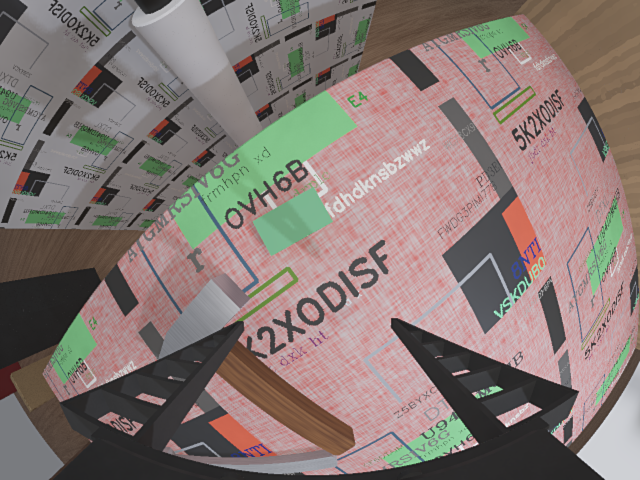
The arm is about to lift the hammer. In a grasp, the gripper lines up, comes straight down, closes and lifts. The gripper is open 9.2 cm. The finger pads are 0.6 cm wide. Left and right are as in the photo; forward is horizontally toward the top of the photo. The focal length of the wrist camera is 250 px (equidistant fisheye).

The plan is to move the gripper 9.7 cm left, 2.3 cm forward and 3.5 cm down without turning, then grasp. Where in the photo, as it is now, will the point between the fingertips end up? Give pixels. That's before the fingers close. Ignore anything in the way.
(194, 276)

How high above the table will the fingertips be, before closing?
1.2 cm

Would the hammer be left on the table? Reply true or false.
true
